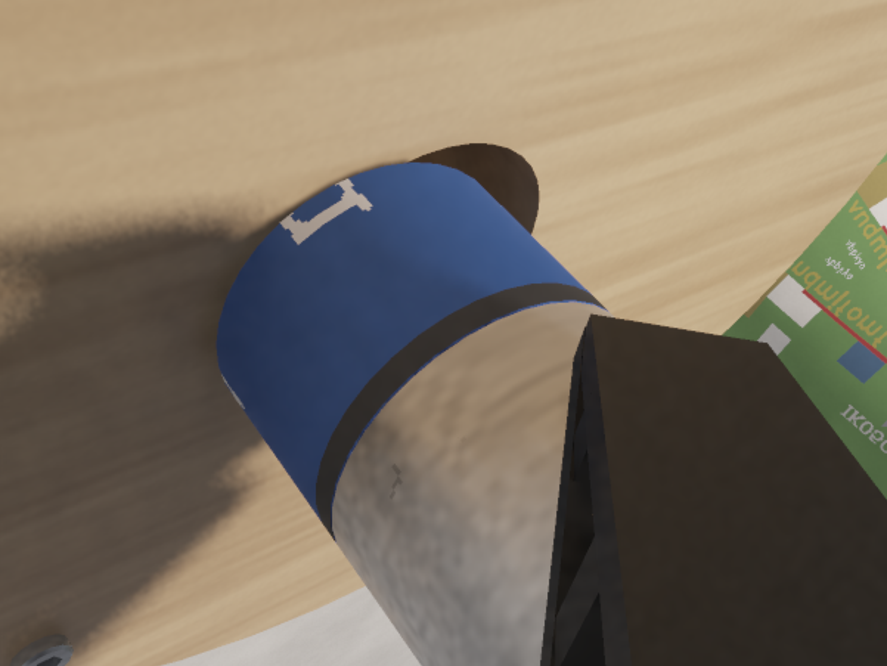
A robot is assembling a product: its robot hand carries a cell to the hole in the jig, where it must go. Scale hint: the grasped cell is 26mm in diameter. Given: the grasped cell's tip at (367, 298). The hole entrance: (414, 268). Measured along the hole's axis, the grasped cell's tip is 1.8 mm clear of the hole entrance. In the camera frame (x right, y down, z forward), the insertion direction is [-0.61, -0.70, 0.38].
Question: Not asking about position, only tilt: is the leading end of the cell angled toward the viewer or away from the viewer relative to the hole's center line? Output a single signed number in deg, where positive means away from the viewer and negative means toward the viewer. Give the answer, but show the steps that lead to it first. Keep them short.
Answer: If it were straight, the cell would be seen about 58° from end-on
It's seen about 50° from end-on
Its back end leans 58 - 50 = 8° toward the viewer, so its leading end points away from the viewer
Answer: 8

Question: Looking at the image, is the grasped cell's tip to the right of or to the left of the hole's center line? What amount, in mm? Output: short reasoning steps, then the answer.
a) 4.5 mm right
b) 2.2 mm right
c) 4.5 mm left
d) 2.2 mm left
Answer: Leading end at (367, 298), hole at (414, 268)
Gap along the axis ≈ 1.8 mm
Pushed straight in, it lands at (355, 283)
Its miss has a component of 54.5 px to the left
Scale that way ≈ 12.03 px/mm
Offset = 54.5 / 12.03 = 4.5 mm
Answer: c

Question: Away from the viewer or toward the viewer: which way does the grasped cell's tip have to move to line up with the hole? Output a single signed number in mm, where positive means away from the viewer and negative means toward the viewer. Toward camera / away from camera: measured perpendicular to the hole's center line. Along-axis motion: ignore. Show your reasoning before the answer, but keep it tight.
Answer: Leading end at (367, 298), hole at (414, 268)
Gap along the axis ≈ 1.8 mm
Pushed straight in, it lands at (355, 283)
Its miss has a component of 24.7 px toward the viewer
Scale that way ≈ 6.47 px/mm
Offset = 24.7 / 6.47 = 3.8 mm
Answer: 3.8

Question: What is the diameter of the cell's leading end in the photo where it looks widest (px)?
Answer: 324 px

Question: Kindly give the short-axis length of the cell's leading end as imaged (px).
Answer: 209 px

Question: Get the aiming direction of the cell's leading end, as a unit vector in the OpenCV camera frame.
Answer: [-0.60, -0.62, 0.50]

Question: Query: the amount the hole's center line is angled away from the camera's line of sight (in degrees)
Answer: 58°

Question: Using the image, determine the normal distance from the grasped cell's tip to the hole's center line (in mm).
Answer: 5.9 mm
